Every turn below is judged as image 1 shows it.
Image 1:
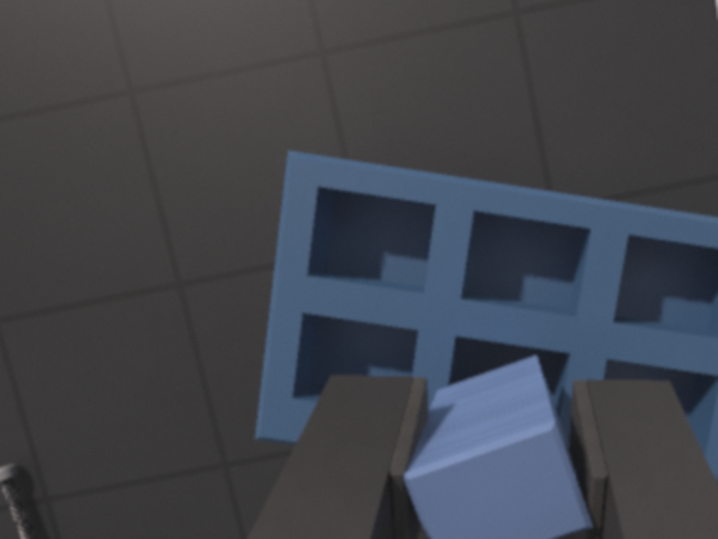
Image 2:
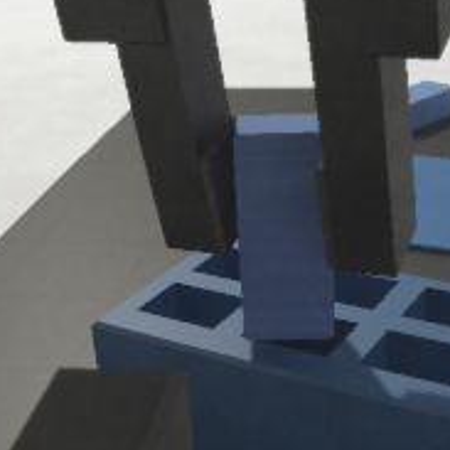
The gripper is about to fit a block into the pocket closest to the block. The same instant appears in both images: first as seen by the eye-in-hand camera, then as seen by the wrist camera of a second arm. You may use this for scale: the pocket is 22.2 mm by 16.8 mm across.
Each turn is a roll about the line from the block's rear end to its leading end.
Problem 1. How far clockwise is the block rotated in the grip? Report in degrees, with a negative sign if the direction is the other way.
-21
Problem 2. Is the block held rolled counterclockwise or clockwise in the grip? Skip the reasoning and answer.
Counterclockwise
